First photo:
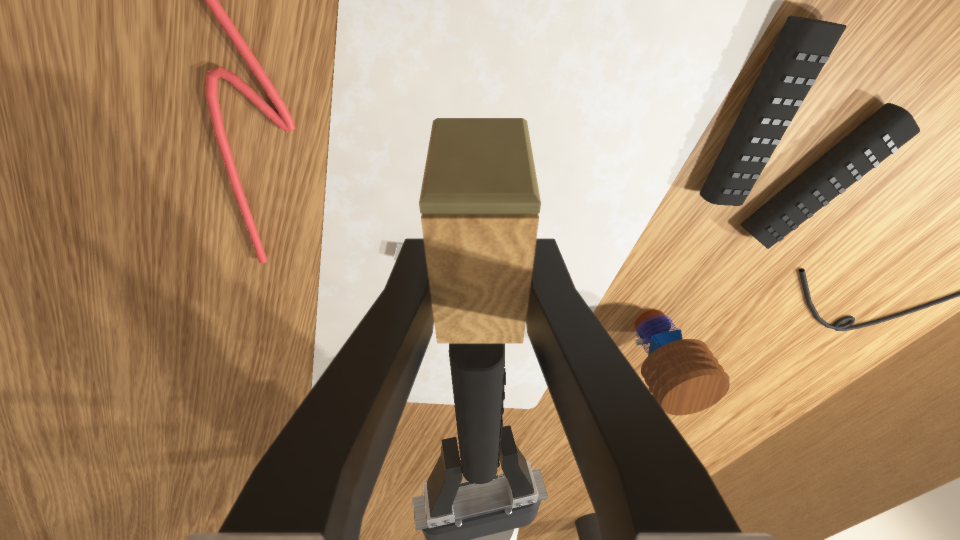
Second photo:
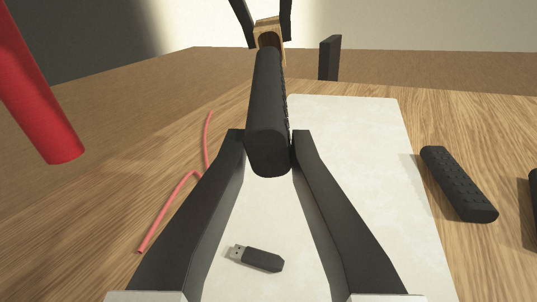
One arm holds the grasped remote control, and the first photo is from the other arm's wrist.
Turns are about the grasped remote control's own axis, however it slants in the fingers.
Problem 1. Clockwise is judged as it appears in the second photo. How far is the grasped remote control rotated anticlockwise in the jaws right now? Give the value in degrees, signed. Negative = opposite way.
12
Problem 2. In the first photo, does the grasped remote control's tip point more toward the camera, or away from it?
toward
